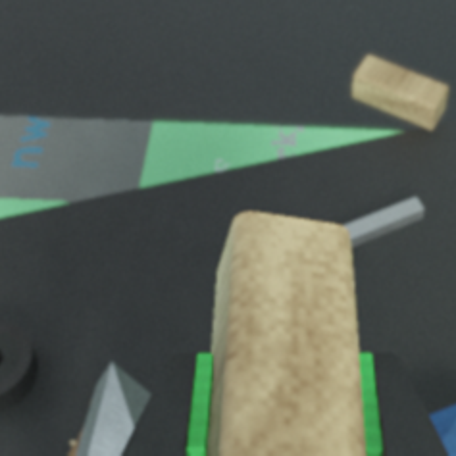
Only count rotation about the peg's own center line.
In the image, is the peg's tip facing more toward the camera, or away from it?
away
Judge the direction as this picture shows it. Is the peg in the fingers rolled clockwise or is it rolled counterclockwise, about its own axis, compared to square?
clockwise
